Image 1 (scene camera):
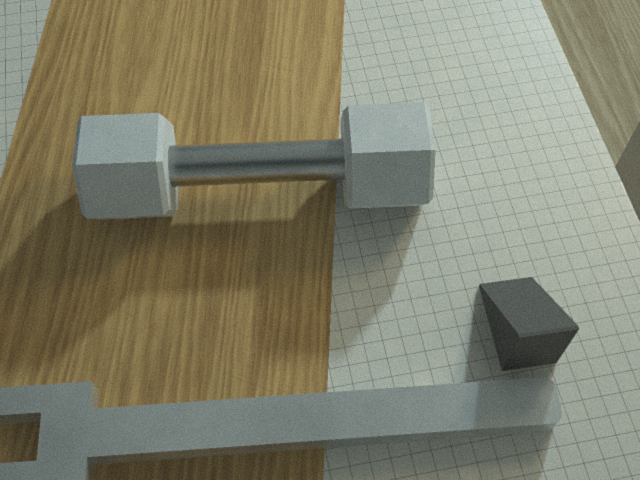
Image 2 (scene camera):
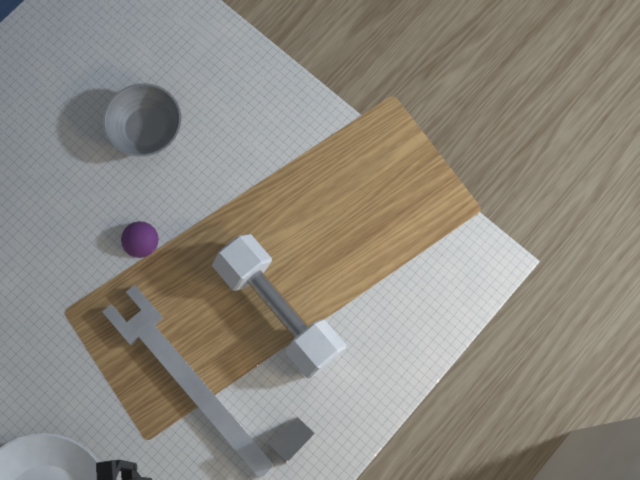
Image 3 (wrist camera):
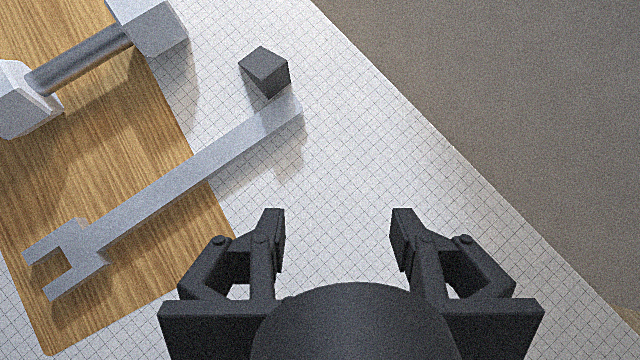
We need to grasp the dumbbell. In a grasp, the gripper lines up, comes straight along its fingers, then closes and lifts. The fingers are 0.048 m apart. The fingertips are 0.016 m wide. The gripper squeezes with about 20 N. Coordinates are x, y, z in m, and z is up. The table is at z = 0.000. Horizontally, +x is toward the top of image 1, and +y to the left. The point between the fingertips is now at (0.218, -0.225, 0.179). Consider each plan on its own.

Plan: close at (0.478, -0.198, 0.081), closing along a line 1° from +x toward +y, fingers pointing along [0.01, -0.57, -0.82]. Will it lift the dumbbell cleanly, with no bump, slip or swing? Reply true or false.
false

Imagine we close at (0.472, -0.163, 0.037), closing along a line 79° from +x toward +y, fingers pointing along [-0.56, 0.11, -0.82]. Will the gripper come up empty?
Yes.

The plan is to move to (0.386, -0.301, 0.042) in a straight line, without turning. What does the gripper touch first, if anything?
Nothing

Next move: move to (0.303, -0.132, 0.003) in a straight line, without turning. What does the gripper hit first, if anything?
The wrench

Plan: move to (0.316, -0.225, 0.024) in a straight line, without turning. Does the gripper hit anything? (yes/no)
no

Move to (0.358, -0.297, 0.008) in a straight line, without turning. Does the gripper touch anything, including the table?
Yes
